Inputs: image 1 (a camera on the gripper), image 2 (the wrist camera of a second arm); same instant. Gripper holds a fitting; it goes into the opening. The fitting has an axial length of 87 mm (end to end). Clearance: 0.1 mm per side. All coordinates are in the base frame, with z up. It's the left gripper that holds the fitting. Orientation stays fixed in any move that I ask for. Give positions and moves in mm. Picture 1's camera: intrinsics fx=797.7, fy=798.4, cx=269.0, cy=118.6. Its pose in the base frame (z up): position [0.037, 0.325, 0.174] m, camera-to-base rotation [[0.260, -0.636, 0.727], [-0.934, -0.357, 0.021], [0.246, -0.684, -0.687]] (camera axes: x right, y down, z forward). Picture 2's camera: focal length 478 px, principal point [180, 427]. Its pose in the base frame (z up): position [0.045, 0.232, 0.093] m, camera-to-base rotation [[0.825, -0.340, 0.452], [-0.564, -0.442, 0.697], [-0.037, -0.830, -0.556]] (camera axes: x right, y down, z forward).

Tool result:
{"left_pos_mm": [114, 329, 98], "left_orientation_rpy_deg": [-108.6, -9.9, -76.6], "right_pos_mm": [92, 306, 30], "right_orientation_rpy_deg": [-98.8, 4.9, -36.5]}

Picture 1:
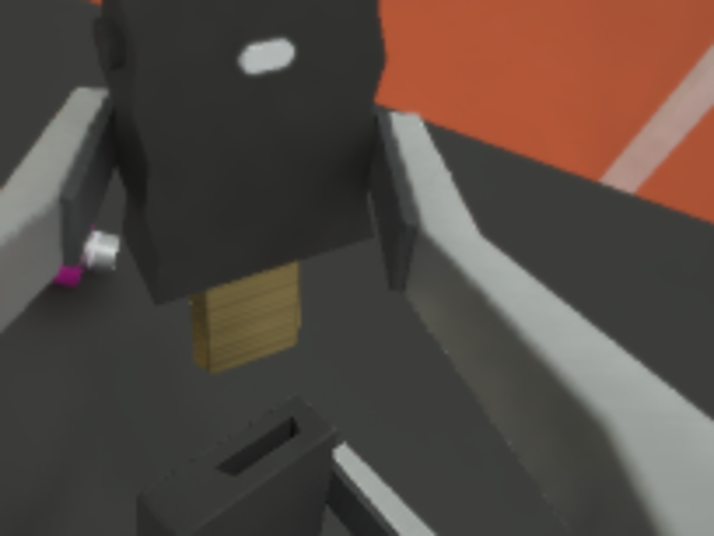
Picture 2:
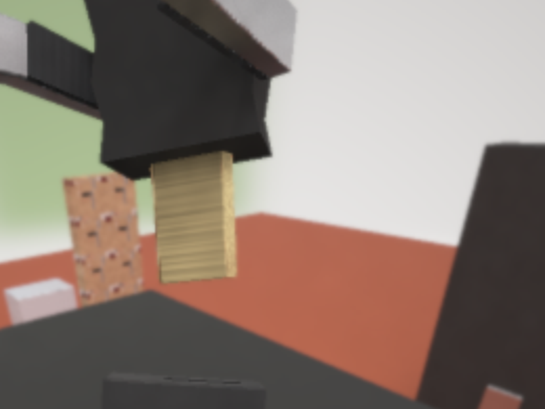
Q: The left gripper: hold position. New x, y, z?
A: [114, 329, 98]
